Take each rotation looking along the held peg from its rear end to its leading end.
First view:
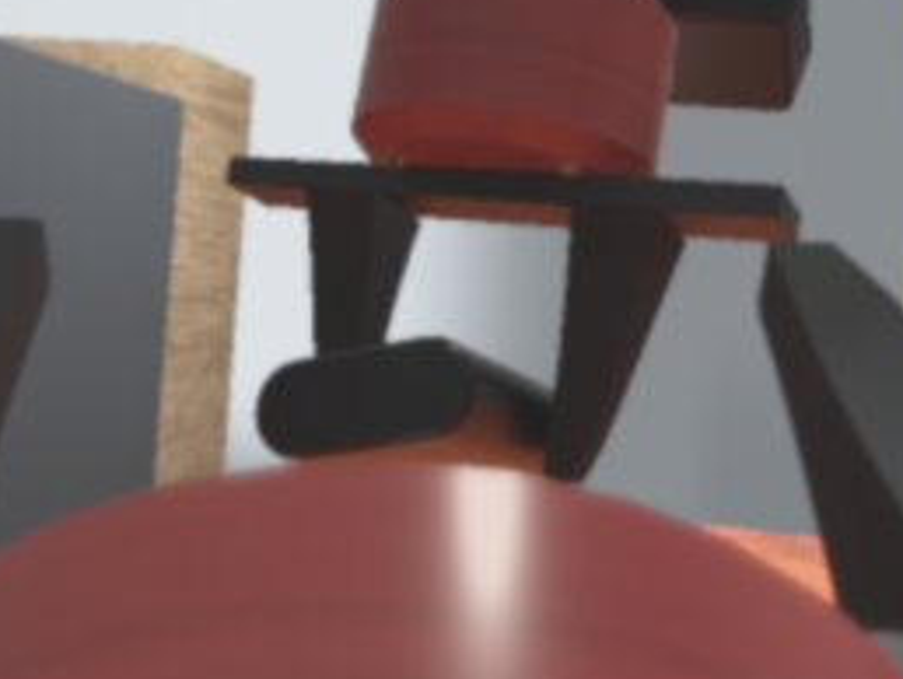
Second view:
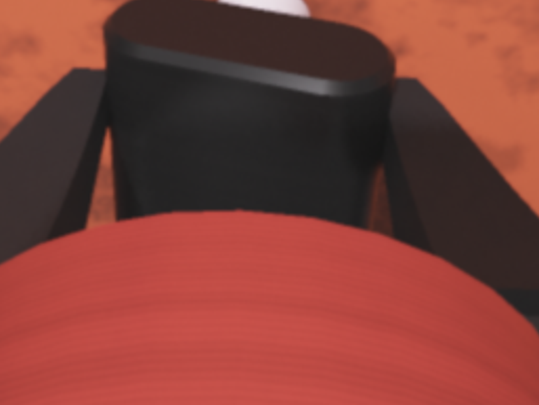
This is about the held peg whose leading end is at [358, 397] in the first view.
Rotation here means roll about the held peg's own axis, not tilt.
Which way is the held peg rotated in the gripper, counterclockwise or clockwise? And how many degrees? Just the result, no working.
Clockwise, 16°
